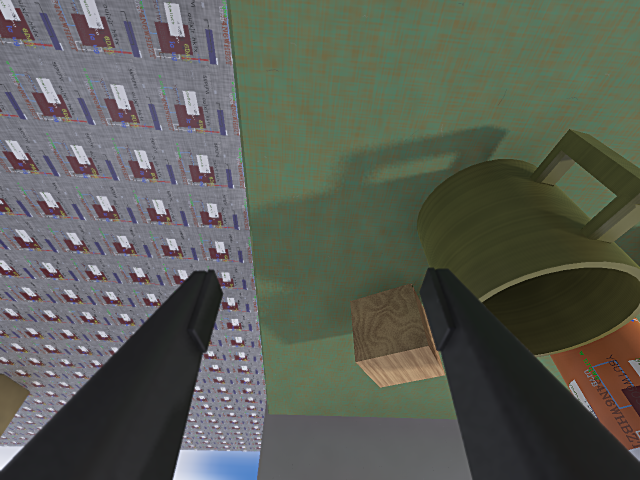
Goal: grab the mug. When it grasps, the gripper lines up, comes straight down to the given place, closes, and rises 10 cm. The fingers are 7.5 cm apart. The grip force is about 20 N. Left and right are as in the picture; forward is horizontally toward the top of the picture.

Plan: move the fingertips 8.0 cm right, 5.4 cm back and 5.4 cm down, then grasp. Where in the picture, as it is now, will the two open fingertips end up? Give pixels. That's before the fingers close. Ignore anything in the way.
[388, 268] and [510, 267]

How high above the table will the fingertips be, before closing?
4.2 cm

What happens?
It's held firmly, and lifts cleanly.

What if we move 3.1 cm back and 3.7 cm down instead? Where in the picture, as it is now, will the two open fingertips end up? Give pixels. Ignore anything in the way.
[249, 262] and [391, 261]

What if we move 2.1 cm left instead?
[162, 281] and [365, 279]

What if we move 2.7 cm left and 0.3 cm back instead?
[149, 286] and [349, 285]

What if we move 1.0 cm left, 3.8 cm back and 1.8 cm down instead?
[225, 301] and [375, 300]

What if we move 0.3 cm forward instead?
[217, 275] and [425, 274]

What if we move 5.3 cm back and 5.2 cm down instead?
[258, 269] and [380, 268]

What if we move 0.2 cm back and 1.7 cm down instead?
[230, 251] and [411, 249]
